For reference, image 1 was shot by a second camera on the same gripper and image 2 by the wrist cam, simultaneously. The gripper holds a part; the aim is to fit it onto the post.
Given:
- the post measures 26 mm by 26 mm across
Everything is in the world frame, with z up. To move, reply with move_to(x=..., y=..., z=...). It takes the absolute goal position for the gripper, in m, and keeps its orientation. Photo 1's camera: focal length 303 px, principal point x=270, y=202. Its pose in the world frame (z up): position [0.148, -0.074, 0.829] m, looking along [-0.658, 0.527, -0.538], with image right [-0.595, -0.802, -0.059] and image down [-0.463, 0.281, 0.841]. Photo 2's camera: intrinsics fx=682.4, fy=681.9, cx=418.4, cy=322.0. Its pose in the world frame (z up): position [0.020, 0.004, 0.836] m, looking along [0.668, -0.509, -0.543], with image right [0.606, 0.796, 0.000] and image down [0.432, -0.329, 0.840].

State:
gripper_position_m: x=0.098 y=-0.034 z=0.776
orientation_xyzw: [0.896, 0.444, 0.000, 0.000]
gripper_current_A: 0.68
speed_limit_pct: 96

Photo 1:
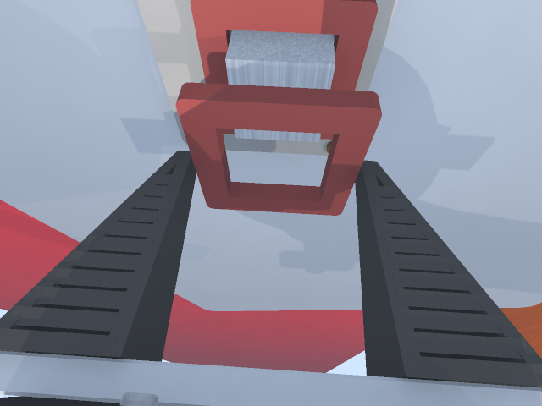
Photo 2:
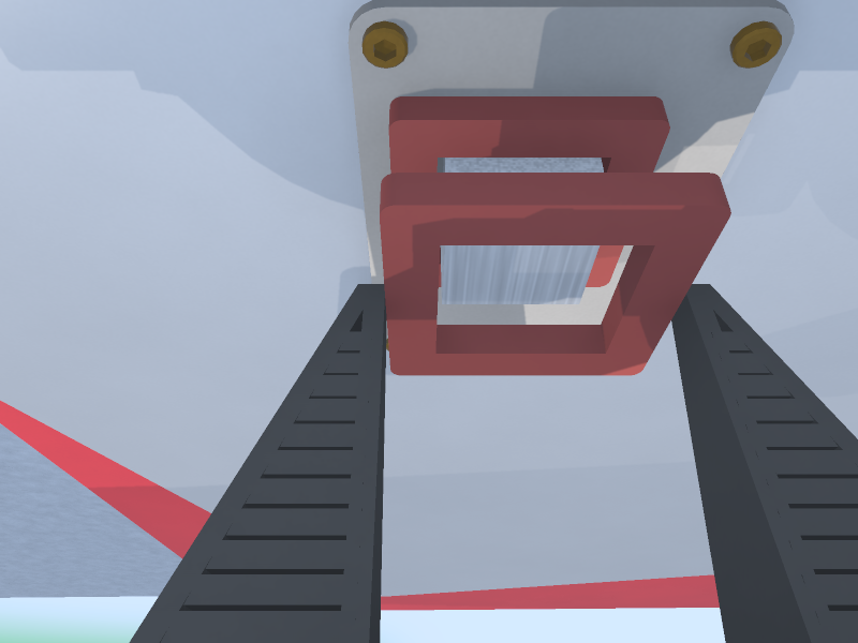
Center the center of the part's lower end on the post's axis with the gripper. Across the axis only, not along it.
move_to(x=0.105, y=-0.039, z=0.776)
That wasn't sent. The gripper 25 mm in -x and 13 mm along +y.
move_to(x=0.073, y=-0.021, z=0.776)
